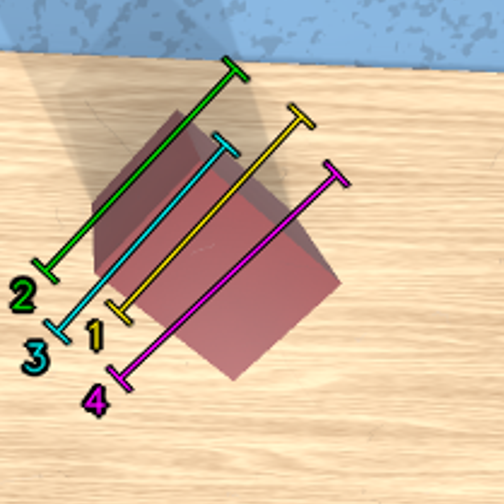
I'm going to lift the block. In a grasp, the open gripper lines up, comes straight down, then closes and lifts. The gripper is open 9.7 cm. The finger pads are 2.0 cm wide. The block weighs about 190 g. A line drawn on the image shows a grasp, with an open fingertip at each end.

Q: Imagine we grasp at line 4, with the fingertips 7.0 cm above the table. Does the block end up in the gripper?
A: No.
